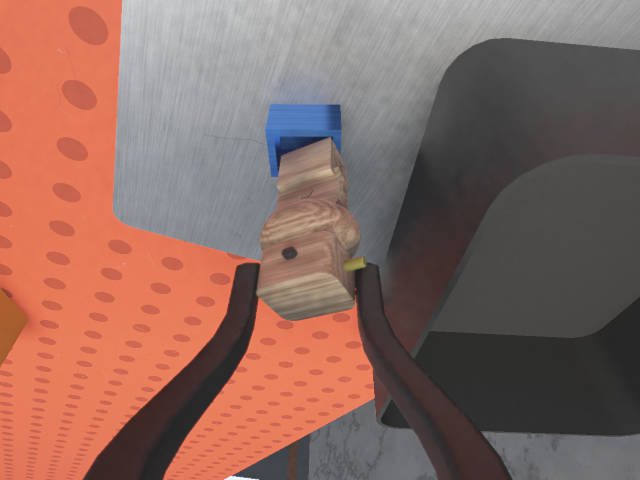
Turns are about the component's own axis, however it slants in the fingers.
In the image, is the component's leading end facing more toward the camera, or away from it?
Away
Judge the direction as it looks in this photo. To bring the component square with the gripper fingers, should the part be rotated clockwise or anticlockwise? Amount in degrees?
24.8° clockwise
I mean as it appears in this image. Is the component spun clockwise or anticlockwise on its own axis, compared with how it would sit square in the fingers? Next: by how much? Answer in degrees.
24.8° anticlockwise
